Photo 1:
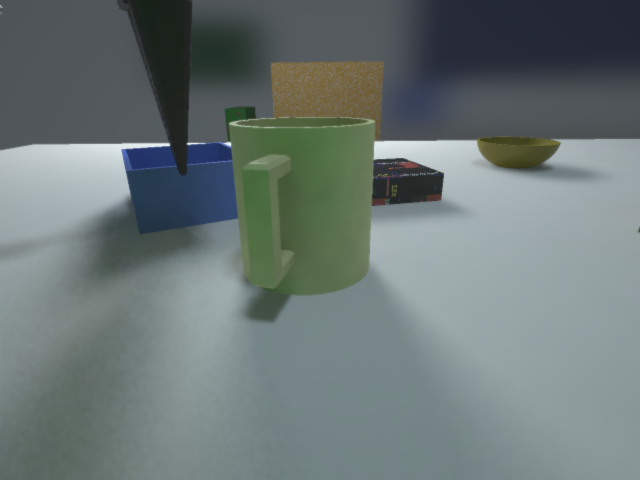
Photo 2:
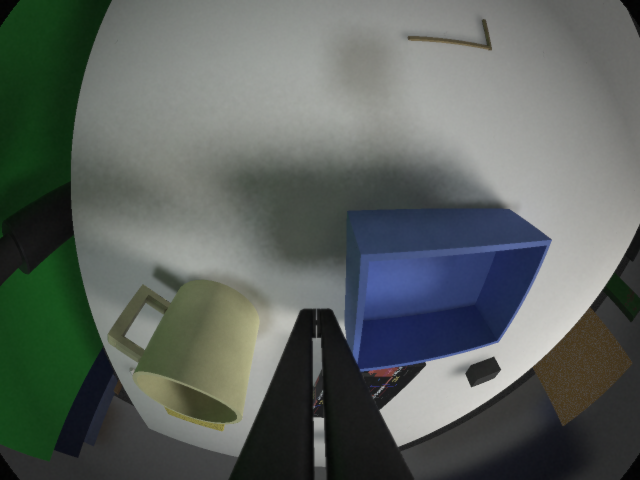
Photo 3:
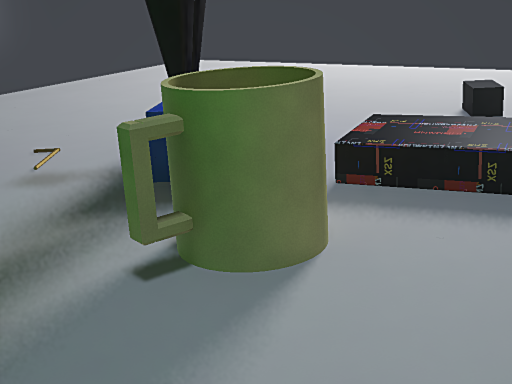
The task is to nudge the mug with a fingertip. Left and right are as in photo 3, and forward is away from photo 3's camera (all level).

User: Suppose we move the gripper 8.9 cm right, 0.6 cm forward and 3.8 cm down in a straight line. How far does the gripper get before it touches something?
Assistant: About 4.3 cm
